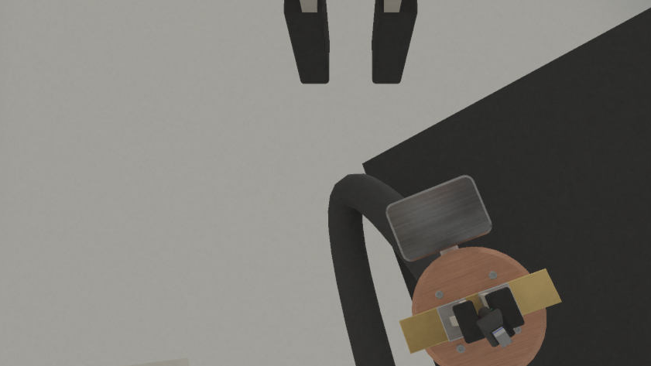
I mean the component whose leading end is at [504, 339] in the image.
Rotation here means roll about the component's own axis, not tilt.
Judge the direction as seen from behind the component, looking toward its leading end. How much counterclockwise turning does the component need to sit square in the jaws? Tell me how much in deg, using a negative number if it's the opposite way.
12
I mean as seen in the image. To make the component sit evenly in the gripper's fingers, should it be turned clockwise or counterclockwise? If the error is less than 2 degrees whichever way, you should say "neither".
clockwise
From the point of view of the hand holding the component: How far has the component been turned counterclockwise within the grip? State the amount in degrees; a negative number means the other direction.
-12
